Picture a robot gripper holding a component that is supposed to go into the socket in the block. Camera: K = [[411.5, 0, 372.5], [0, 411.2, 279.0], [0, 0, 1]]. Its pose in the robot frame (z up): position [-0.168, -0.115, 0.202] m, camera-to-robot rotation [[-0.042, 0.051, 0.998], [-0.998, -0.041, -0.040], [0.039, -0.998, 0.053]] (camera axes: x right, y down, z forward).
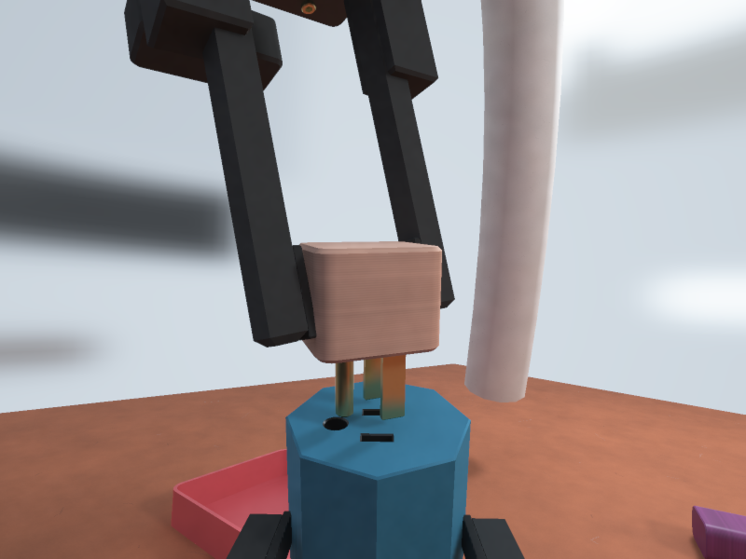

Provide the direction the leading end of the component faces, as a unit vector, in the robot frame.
[0.20, -0.04, -0.98]
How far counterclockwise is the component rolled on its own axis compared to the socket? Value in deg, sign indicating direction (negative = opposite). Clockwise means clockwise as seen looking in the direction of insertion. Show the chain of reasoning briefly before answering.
Across its leading end, its midline runs from (336,415) to (393,405)
Matched to the socket, that would run from (335,410) to (395,411)
So it's rolled about 22° counterclockwise
Final answer: 22
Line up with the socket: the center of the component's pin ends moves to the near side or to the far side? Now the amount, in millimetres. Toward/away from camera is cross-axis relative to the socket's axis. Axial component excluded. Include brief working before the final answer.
Leading end at (365,410), socket at (357,423)
Gap along the axis ≈ 2.8 mm
Pushed straight in, it lands at (365,420)
Its miss has a component of 3.8 px to the far side
Scale that way ≈ 1.95 px/mm
Offset = 3.8 / 1.95 = 1.9 mm
Final answer: 1.9 mm to the near side
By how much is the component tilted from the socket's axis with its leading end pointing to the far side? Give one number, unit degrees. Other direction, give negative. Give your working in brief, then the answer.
If it were straight, the component would be seen about 62° from end-on
It's seen about 64° from end-on
Its tail end leans 64 - 62 = 2° to the far side, so its leading end points to the near side
Final answer: -2
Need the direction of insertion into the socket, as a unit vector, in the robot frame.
[0.23, -0.04, -0.97]
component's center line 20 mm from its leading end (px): (365,338)
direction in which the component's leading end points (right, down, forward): [-0.01, 0.99, 0.14]
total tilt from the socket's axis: 2°
